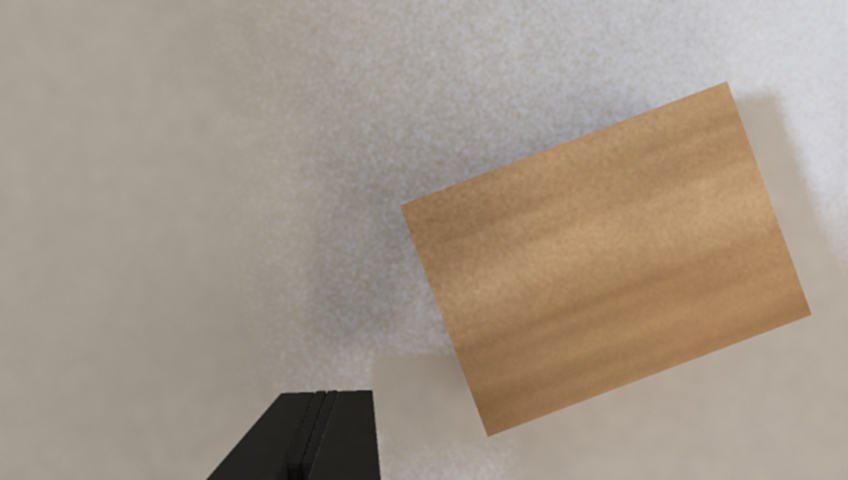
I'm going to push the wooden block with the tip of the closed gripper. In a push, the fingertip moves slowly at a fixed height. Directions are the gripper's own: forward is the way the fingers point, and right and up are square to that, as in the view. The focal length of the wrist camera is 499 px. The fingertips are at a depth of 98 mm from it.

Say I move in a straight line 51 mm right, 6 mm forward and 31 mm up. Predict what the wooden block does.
It slides along with almost no turn.

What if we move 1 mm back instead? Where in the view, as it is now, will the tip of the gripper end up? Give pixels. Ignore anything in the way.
(329, 431)
